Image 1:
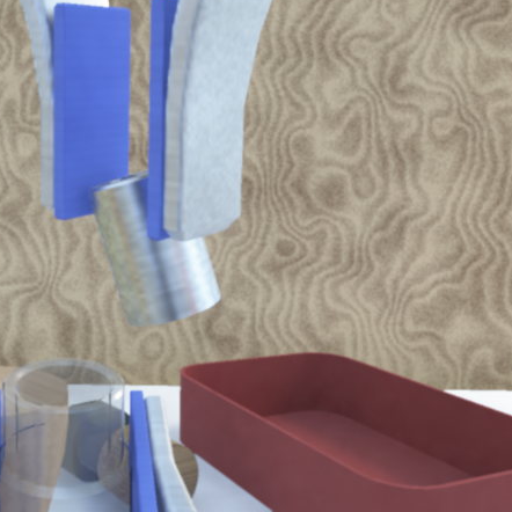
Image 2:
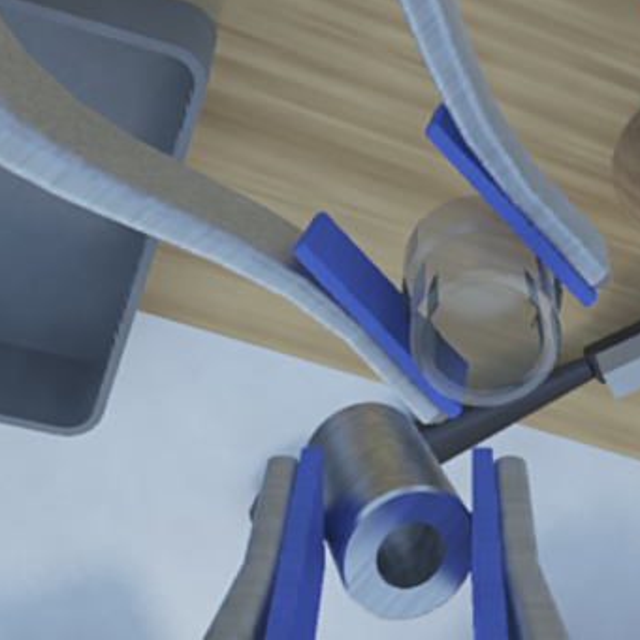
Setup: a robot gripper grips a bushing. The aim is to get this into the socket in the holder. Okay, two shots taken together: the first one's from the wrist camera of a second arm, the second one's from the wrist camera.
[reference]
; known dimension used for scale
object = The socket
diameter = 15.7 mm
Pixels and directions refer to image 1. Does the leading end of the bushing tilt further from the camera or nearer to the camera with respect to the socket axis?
nearer
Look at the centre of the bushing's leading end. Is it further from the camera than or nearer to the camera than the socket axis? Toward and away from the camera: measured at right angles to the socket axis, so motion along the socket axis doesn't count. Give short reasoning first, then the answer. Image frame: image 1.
Image 1: leading end at (173, 308), socket at (63, 381)
Image 2: leading end at (362, 461), socket at (485, 340)
Let g be the gap along the axis, d the offset away from image 1's camera, and s the offset to the right in image 1
s ≈ 17.3 mm
In image 1 it looks 10.8 mm out along the axis: 0.91 g + 0.42 d - 0.03 s = 10.8
In image 2 it looks -16.2 mm across the axis (right is positive): 0.59 d - 0.81 s = -16.2
Solving: g = 14.1 mm, d = -3.7 mm
So: nearer
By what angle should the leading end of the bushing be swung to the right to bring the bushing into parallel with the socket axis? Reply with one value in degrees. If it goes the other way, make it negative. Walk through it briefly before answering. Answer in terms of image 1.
Leading end at (173, 308)
20 mm back along its center line: (136, 184)
If it were straight, that would be at (176, 180)
The difference has a component of 39.1 px to the left
At about 6.56 px/mm, that's 39.1 / 6.56 = 6.0 mm
Its rear end leans asin(6.0 / 20) = 17° that way, so its leading end points to the right
So: -17
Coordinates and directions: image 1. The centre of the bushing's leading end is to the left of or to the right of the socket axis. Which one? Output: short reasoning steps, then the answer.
Leading end at (173, 308), socket at (63, 381)
Gap along the axis ≈ 14.2 mm
Pushed straight in, it lands at (171, 394)
Its miss has a component of 107.8 px to the right
Scale that way ≈ 6.22 px/mm
Offset = 107.8 / 6.22 = 17.3 mm
So: right
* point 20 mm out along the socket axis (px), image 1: (63, 263)
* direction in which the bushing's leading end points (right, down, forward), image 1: [0.29, 0.96, 0.02]
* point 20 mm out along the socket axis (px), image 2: (492, 425)
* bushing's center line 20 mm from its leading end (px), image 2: (406, 548)
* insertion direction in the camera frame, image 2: [0.00, -0.27, 0.96]
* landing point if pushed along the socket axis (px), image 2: (369, 398)
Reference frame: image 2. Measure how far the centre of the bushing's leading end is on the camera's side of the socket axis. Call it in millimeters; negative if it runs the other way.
-8.8
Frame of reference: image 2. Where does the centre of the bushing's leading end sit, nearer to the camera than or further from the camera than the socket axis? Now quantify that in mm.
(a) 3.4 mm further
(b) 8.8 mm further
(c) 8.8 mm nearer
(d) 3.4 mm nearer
b
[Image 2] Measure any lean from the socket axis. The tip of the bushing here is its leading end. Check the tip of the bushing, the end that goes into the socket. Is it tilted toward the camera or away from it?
Away from it
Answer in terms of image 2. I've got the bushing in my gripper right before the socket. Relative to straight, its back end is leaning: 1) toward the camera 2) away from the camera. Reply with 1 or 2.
1
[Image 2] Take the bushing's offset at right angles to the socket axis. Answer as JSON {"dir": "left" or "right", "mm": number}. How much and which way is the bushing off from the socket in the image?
{"dir": "left", "mm": 15.4}
